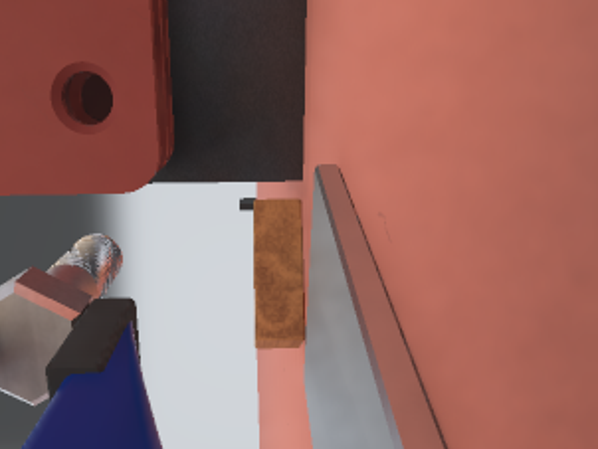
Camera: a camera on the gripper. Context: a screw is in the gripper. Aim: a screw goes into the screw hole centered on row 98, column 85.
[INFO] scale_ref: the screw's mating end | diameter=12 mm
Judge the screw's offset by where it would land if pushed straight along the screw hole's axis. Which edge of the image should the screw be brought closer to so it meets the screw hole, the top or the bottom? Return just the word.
top

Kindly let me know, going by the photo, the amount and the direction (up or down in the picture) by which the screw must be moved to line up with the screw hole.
Up, 35 mm

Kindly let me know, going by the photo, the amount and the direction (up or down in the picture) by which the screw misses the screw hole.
Down, 35 mm

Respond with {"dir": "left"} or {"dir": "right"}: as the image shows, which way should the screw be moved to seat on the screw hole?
{"dir": "left"}
